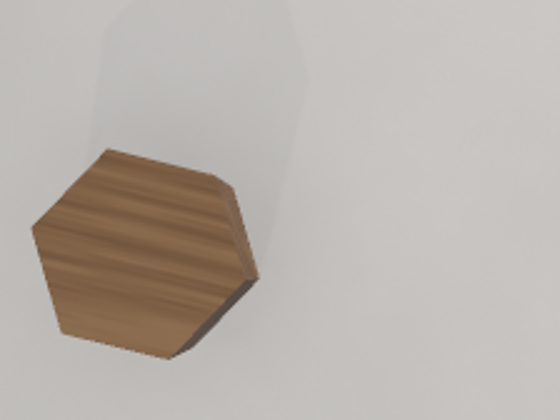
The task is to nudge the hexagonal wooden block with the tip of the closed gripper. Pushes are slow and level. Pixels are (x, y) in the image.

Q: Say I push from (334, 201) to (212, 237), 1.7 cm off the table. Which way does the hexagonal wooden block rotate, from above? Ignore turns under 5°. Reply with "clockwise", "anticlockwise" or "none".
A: none
